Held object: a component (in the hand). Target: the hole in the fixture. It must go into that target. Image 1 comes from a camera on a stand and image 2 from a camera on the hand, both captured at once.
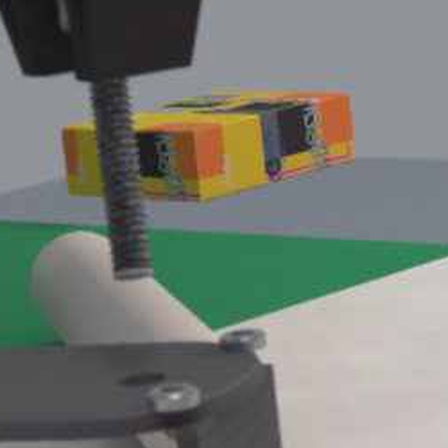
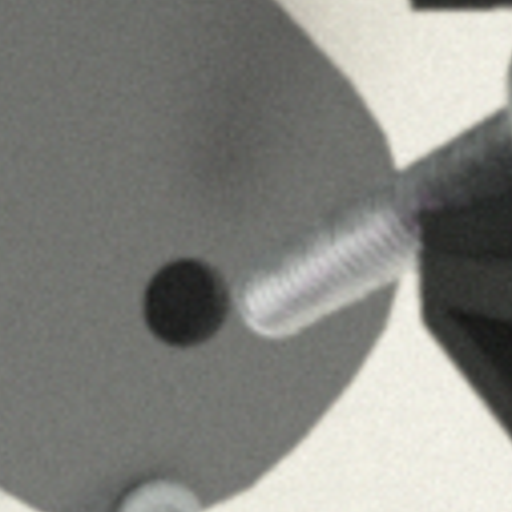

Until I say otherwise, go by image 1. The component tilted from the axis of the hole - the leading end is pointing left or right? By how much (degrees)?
right, 0.7°
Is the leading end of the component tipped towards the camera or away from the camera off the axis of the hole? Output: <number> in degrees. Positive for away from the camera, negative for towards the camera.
-20.6
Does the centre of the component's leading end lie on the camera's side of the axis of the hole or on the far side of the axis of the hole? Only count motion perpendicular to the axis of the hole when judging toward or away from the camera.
far side
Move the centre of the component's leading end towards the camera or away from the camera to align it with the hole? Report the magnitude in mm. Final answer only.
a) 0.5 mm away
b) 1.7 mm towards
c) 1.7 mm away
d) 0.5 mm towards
b
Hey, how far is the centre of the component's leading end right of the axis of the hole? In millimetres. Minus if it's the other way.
0.6
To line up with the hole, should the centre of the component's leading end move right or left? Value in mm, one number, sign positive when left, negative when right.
0.6
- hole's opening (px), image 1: (141, 379)
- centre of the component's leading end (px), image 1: (133, 276)
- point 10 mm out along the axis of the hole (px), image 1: (133, 309)
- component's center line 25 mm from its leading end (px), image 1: (111, 103)
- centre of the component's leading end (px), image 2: (270, 297)
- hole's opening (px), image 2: (186, 302)
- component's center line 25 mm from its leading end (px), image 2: (468, 185)
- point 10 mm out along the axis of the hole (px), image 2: (233, 313)
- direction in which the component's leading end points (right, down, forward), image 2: [-0.61, 0.36, 0.71]
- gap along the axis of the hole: 14.1 mm
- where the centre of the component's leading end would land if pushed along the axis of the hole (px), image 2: (201, 284)
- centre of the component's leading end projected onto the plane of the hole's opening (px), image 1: (145, 376)
